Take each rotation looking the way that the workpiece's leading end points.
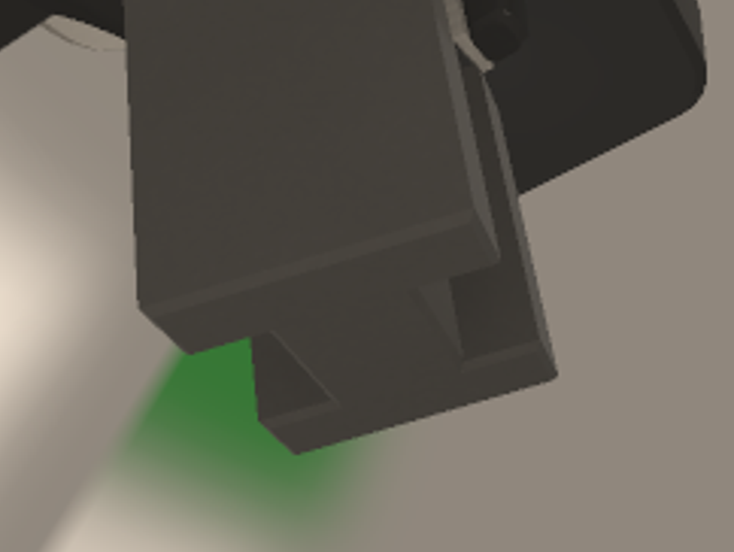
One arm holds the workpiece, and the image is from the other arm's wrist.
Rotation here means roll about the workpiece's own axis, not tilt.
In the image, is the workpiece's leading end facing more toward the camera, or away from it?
toward
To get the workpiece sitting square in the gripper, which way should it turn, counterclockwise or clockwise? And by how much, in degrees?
clockwise, 16.0 degrees
